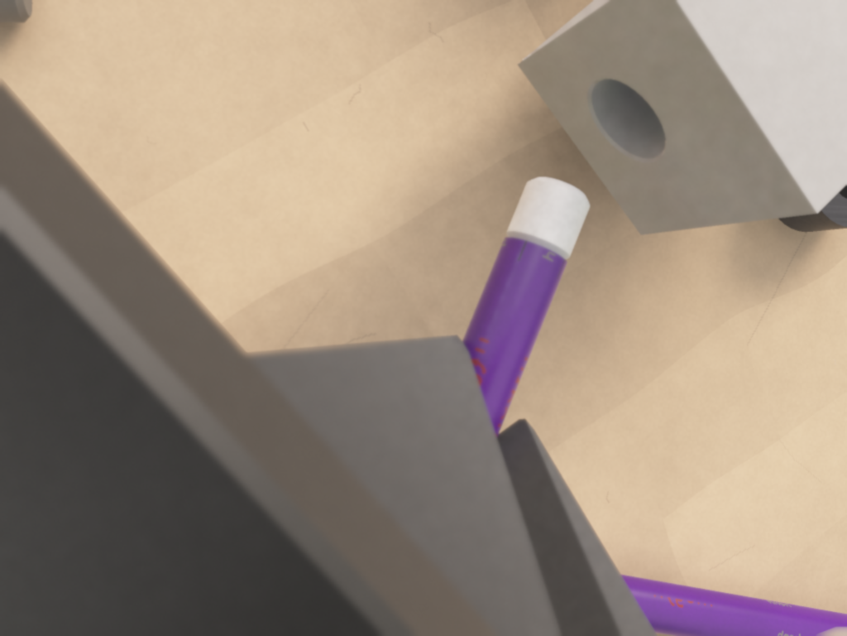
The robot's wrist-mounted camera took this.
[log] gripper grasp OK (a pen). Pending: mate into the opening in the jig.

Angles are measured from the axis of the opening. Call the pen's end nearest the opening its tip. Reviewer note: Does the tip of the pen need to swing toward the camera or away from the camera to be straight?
The tip needs to swing 6° away from the camera.

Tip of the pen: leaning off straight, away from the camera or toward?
Toward

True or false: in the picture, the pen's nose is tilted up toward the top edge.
True

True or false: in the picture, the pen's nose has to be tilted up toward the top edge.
False
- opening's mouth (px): (625, 121)
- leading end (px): (560, 189)
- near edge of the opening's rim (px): (645, 103)
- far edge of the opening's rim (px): (607, 137)
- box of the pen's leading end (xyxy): [535, 177, 585, 200]
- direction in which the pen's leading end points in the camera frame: [0.38, -0.92, 0.07]
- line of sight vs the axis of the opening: 59 degrees
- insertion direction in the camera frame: [0.73, -0.65, 0.19]
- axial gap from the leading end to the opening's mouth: 15.6 mm
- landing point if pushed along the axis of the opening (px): (629, 127)
